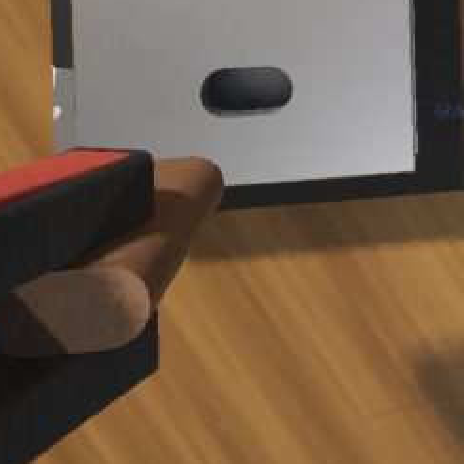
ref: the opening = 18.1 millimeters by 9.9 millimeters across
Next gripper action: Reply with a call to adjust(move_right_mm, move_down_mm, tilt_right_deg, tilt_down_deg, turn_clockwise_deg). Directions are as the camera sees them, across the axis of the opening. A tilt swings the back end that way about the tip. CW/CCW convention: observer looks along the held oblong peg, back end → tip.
adjust(3.3, -5.0, -1, -1, 0)
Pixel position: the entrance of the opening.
[246, 91]
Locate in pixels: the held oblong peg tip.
[165, 189]
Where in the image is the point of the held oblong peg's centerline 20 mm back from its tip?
[124, 240]
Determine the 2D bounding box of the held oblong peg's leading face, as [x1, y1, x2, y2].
[104, 156, 224, 222]
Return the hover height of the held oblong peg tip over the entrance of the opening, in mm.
45.2
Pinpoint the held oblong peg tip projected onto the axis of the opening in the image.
[187, 156]
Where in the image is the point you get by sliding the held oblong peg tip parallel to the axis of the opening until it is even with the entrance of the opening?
[229, 117]
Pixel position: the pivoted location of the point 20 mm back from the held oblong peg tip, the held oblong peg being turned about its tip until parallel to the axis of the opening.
[122, 236]
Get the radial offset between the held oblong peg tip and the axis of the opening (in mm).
6.0
